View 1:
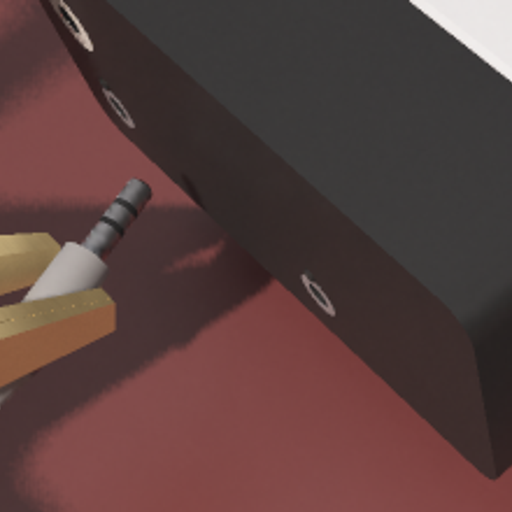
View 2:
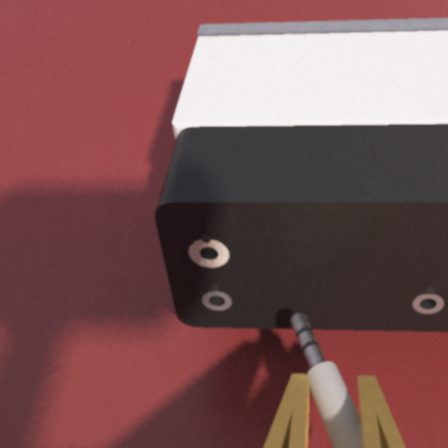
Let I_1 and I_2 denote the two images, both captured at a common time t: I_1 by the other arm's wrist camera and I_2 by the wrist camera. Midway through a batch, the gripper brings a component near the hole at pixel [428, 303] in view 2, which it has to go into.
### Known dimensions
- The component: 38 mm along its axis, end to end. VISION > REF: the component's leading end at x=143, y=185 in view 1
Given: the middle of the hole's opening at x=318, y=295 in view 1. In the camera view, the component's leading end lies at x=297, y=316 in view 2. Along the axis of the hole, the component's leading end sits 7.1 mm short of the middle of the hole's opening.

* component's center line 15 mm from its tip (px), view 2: x=323, y=377
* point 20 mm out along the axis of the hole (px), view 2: x=442, y=389
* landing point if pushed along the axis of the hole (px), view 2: x=298, y=289
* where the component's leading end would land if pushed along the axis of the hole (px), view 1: x=183, y=157
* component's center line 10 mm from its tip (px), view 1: x=104, y=237

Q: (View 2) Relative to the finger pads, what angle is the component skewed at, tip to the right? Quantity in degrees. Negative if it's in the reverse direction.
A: -21.7

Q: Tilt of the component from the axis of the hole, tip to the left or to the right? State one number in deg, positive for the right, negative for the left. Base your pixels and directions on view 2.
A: -21.8

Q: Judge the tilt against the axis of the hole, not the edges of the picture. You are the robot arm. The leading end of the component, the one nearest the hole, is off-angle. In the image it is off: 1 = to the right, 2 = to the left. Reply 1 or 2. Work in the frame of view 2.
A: 2

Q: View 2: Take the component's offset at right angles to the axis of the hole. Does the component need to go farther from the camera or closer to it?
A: Farther from the camera, by 6 mm.
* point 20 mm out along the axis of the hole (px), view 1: x=205, y=383
